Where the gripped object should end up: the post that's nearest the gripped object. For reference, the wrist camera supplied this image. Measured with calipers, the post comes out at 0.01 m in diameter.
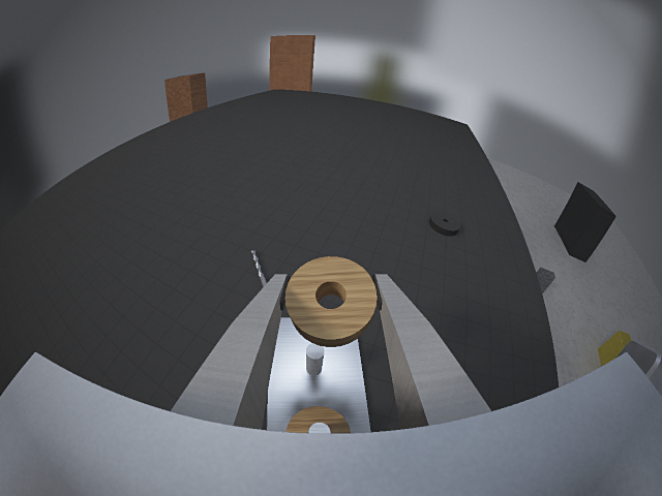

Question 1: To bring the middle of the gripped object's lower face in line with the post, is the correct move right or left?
left

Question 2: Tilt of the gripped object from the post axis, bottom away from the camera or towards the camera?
away

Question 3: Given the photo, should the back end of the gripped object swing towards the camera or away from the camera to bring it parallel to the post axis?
away
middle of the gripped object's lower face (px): [331, 307]
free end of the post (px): [315, 350]
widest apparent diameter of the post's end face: 18 px
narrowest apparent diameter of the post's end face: 16 px
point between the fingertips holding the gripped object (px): [330, 278]
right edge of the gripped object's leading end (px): [372, 310]
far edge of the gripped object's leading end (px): [333, 271]
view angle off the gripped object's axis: 22 degrees
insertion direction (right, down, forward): [-0.08, 0.74, 0.67]
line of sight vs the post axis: 25 degrees
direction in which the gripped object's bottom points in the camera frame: [0.01, 0.58, 0.81]
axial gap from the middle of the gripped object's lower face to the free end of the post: 43 mm
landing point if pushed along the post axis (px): [324, 351]
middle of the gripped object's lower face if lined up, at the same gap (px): [318, 306]
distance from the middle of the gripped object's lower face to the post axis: 5 mm
